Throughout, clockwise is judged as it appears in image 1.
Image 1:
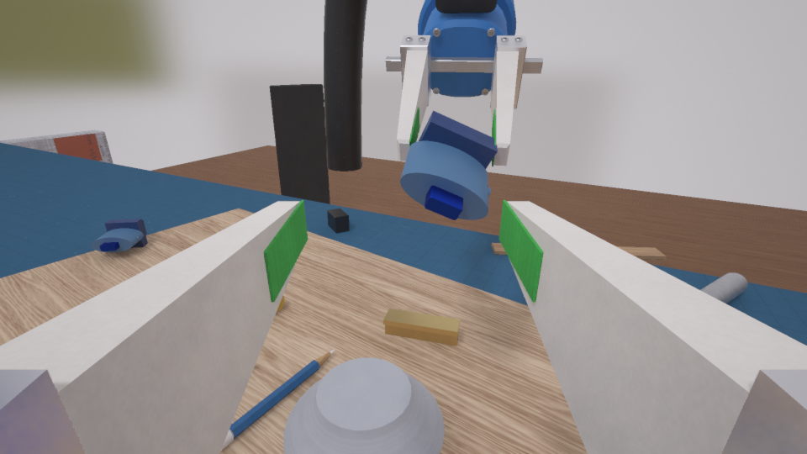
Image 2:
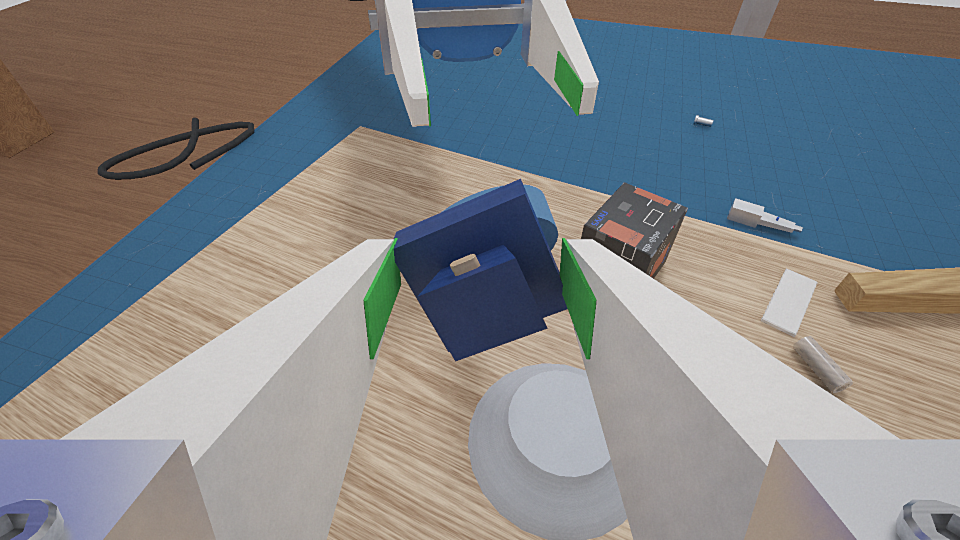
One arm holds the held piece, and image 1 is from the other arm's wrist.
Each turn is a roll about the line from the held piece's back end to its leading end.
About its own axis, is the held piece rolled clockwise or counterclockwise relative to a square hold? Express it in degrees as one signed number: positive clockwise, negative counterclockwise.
+24
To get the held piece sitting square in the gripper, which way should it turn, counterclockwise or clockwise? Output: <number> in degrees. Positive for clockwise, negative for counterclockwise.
-24
